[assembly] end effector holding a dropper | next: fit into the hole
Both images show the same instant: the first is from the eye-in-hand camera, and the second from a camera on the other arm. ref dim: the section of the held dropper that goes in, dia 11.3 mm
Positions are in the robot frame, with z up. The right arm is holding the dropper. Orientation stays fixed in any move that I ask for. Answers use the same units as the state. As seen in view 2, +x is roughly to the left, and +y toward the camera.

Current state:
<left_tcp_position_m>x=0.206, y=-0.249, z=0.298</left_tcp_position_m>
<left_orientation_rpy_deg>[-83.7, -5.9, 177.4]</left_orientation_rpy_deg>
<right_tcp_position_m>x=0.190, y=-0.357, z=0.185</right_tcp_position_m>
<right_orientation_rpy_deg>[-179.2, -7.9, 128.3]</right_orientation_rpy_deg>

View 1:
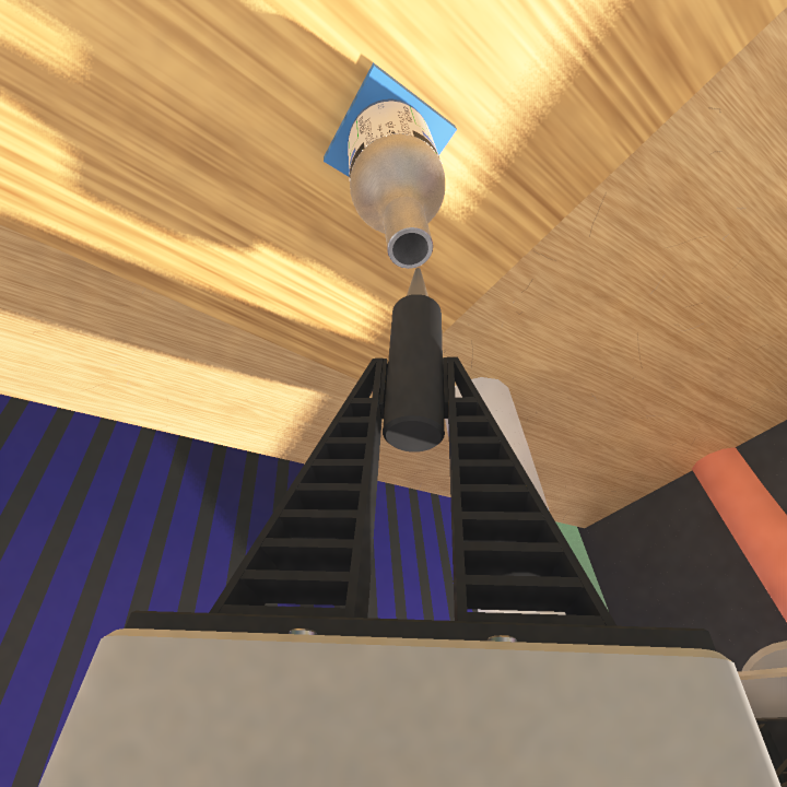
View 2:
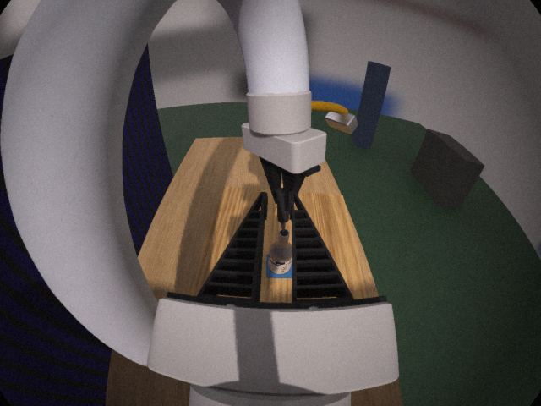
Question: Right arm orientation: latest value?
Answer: [-179.2, -7.9, 128.3]
